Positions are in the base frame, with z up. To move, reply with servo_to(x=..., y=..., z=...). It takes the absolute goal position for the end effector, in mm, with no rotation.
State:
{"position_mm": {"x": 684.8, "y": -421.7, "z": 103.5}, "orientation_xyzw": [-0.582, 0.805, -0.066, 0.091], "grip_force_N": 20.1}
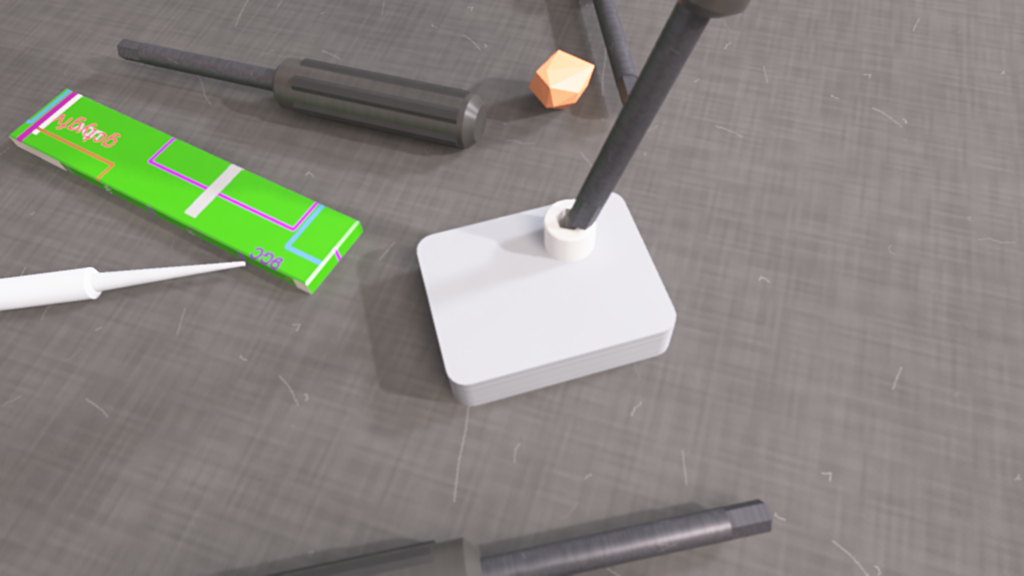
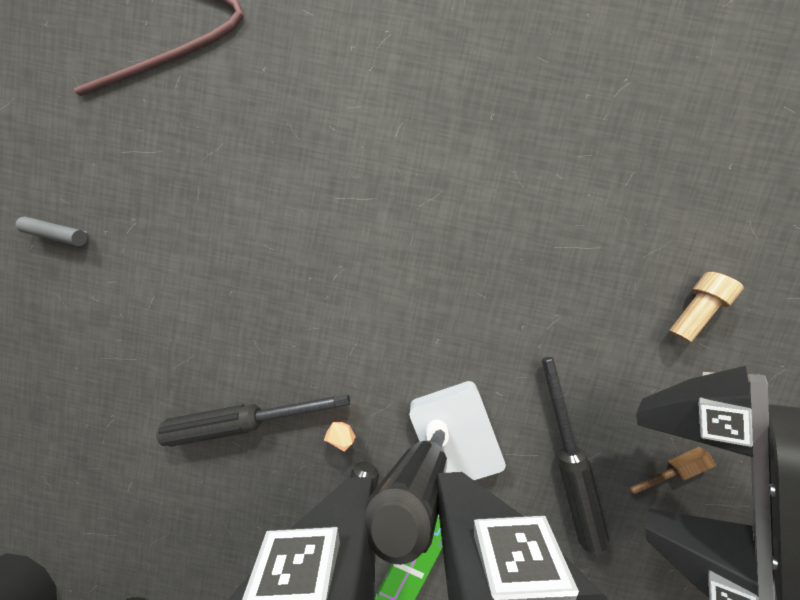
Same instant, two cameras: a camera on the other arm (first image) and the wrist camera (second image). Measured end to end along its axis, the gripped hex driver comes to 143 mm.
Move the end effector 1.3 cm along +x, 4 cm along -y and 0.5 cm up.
servo_to(x=697.8, y=-461.7, z=108.5)
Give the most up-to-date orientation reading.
[-0.582, 0.805, -0.066, 0.091]
